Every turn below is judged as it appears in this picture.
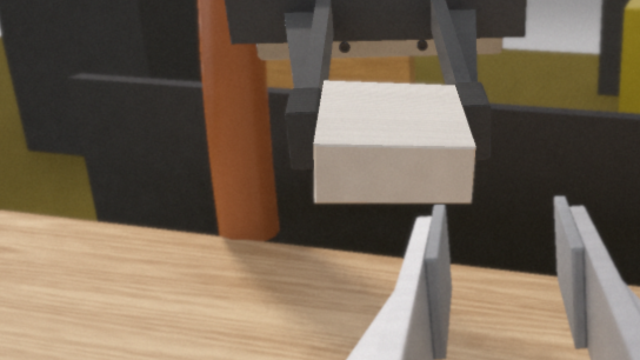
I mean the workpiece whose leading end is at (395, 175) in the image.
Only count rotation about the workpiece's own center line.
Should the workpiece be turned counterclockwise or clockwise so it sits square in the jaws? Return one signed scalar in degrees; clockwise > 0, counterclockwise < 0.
-4.3
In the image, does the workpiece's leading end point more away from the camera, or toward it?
Toward
